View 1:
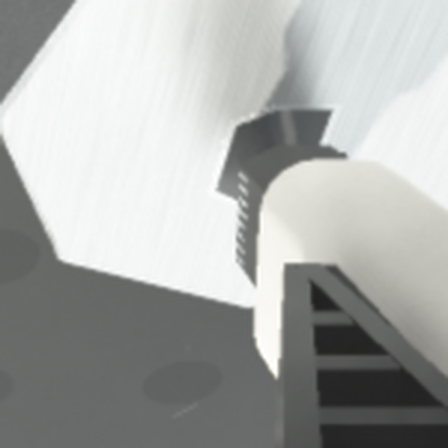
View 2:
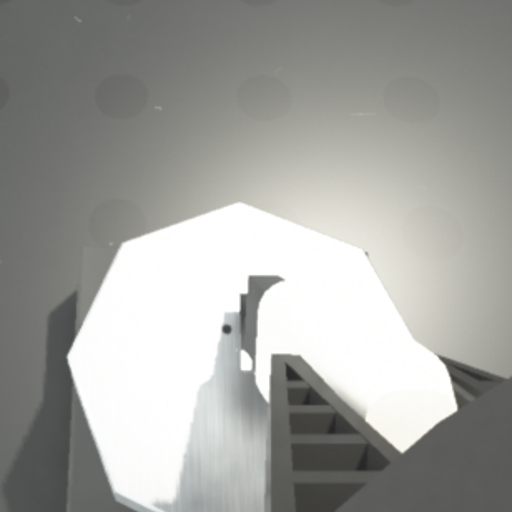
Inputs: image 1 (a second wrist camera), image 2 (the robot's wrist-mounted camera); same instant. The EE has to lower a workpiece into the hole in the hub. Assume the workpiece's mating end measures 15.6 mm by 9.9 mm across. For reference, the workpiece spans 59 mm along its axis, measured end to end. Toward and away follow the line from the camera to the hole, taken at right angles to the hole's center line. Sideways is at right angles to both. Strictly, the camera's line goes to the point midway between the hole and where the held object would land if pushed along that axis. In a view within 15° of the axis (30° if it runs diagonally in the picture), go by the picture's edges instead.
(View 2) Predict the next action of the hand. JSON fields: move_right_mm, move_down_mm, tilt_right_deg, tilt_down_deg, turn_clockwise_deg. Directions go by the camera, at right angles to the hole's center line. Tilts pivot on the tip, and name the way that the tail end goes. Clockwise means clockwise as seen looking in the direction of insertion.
{"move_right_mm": 0.1, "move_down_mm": 2.1, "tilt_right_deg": -3, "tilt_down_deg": -34, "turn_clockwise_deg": 2}
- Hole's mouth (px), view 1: (269,158)
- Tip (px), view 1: (281,212)
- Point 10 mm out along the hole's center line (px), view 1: (294,228)
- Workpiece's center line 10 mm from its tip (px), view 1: (308,241)
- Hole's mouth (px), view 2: (266,331)
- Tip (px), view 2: (270,312)
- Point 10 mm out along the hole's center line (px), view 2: (276,316)
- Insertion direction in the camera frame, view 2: [0.06, 0.40, 0.91]
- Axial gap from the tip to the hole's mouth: 6.1 mm
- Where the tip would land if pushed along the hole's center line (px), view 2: (264,321)
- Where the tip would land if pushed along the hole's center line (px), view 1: (267,170)
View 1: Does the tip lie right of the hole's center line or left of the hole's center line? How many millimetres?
Left, 0.7 mm
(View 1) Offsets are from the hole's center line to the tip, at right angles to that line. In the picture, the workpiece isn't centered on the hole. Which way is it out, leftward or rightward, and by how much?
Leftward, 0.7 mm
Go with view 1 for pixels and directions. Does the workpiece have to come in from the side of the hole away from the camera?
Yes
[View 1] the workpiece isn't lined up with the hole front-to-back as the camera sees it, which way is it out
back, away from the camera
